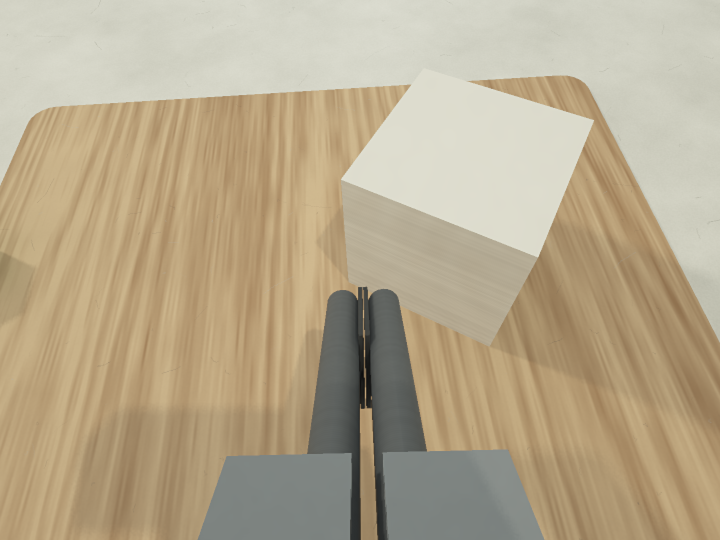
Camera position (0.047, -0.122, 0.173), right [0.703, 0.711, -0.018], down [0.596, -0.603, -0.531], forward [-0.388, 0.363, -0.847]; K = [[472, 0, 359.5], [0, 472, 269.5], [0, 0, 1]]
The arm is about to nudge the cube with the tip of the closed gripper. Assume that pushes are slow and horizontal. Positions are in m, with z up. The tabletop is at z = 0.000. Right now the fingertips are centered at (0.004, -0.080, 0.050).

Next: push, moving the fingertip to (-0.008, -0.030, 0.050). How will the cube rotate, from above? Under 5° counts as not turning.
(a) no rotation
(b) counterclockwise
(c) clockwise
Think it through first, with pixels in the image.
The push goes from (363, 319) to (443, 202).
In the image, it goes mostly up.
The center of mass is at (457, 210). Projected to the push's height, it's at (465, 176).
The push's line passes through the center of mass.
Pushing up, through the center of mass, slides it with almost no turn.
Answer: a

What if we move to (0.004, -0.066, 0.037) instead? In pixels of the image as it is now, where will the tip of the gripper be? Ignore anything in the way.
(394, 309)

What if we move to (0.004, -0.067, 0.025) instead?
(390, 328)

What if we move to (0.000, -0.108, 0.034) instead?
(290, 394)

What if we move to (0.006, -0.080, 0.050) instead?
(368, 324)
